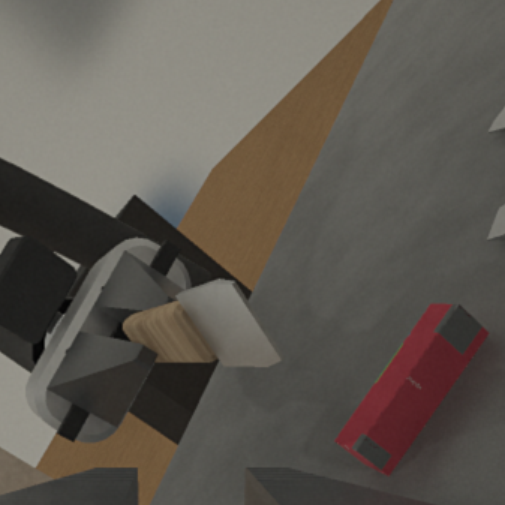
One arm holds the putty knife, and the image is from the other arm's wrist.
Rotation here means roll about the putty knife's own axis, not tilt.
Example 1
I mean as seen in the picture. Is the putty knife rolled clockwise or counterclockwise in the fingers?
Clockwise
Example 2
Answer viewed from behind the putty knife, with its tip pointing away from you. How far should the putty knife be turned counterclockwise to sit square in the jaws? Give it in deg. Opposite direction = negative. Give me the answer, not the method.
-23
